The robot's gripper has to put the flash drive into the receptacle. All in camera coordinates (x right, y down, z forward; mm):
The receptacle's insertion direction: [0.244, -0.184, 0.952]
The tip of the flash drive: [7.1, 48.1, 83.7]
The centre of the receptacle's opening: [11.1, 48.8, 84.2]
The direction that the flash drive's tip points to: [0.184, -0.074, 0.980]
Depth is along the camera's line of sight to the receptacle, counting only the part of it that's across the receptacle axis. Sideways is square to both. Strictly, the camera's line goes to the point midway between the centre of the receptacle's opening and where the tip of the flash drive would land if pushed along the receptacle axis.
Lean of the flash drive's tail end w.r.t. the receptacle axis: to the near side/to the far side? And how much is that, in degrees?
7 degrees to the near side
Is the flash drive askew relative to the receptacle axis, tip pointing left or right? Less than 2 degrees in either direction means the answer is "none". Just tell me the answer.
left
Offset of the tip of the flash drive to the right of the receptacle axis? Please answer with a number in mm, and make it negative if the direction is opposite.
-3.9
